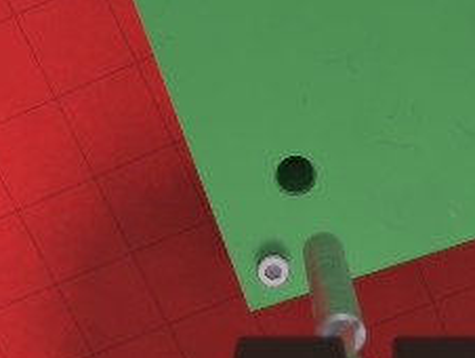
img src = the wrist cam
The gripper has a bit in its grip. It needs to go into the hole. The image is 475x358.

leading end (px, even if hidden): [322, 250]
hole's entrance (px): [295, 174]
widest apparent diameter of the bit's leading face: 33 px
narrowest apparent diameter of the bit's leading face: 31 px
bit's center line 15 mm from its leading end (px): [332, 292]
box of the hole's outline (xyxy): [276, 156, 314, 193]
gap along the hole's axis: 2.75 cm
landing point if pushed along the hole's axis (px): [312, 185]
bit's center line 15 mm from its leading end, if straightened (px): [329, 294]
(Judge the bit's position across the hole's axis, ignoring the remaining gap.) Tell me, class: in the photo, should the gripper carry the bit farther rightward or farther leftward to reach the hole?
It should carry it farther leftward.
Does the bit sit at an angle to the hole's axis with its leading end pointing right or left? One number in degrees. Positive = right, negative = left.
-1
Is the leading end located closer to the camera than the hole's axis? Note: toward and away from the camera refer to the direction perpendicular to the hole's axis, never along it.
no
